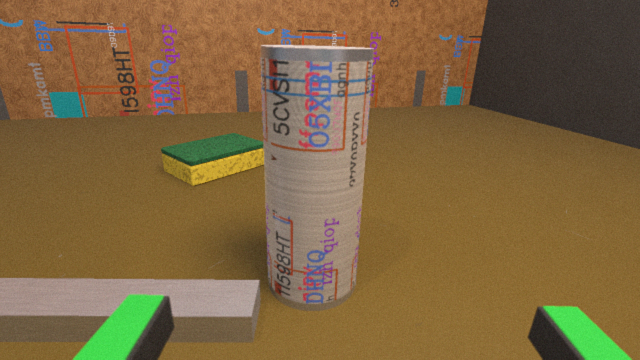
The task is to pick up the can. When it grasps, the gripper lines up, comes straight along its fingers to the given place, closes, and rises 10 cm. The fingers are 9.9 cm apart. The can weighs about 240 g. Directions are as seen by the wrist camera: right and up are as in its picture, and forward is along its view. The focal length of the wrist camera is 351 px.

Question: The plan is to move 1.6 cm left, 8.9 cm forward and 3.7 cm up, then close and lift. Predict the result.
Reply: It's held firmly, and lifts cleanly.

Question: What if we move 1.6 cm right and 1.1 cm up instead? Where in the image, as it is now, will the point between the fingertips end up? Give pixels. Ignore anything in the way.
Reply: (408, 277)

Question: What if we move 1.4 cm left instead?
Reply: (301, 316)

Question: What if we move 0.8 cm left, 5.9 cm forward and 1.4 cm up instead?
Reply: (323, 233)

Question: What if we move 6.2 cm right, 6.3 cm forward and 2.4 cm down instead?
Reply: (475, 316)

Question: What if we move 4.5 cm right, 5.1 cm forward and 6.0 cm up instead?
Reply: (447, 125)

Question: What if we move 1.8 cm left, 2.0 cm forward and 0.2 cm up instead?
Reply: (291, 286)
